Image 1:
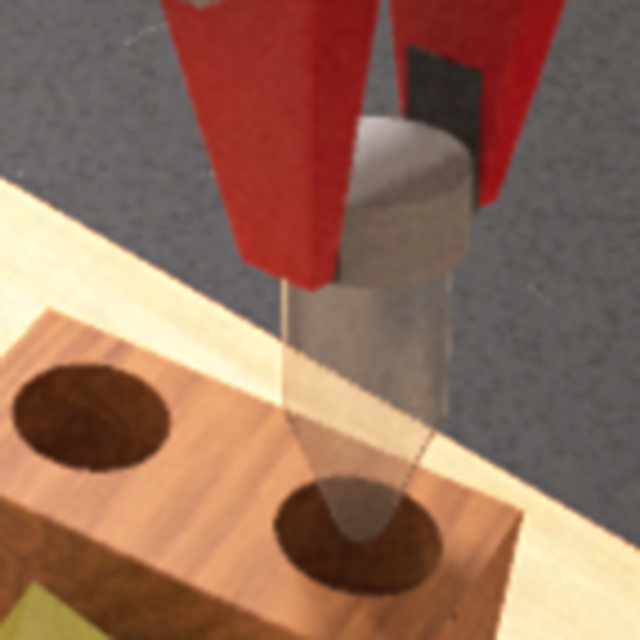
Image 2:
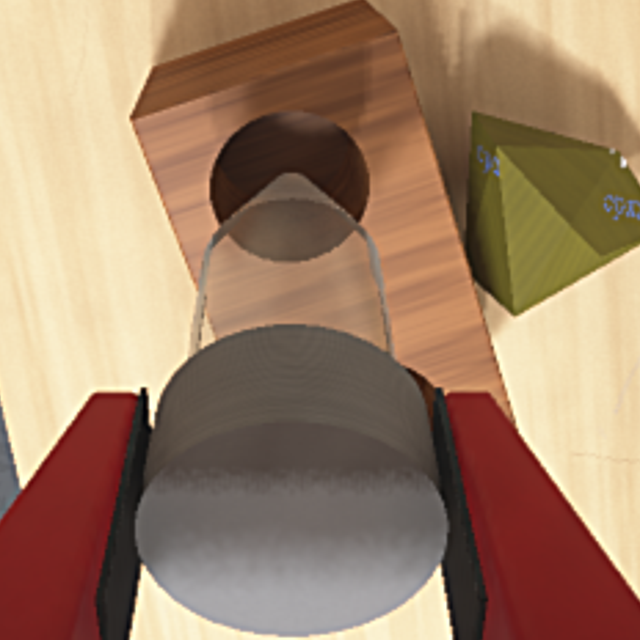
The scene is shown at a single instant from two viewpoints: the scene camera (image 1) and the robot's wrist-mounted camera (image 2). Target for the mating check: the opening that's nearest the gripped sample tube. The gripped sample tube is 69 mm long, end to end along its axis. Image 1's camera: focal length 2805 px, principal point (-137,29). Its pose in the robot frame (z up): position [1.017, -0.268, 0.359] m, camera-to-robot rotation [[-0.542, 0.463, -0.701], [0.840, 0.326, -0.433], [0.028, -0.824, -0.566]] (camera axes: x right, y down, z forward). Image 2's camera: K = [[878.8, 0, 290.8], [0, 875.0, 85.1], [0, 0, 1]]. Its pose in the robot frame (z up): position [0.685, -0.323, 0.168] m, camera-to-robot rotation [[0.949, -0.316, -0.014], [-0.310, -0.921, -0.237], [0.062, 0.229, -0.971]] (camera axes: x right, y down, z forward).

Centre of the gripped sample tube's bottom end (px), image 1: (360,529)
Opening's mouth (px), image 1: (357,534)
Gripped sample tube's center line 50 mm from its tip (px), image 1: (366,266)
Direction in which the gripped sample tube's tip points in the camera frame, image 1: [0.05, 0.92, 0.39]
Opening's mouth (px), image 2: (290,188)
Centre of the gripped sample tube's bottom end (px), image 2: (291,189)
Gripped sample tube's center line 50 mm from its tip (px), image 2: (291,401)
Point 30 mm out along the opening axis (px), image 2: (302,259)
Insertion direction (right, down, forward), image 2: [-0.06, -0.23, 0.97]
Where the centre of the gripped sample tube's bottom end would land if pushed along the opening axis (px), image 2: (290,185)
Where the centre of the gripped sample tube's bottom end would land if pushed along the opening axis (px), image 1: (359,536)

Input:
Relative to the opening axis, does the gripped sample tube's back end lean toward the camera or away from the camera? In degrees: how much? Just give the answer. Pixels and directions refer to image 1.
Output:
Away, 10 degrees

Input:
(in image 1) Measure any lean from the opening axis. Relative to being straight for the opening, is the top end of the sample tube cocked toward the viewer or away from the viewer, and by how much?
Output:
Away from the viewer, 10°

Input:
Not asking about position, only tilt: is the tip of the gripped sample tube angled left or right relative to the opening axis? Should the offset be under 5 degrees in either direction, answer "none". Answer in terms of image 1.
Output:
Right

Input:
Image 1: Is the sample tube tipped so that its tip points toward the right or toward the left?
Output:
Its tip points toward the right.

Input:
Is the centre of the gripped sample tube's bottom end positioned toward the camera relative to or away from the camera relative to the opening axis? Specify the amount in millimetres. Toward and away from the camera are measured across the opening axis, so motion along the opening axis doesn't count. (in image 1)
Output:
0 mm
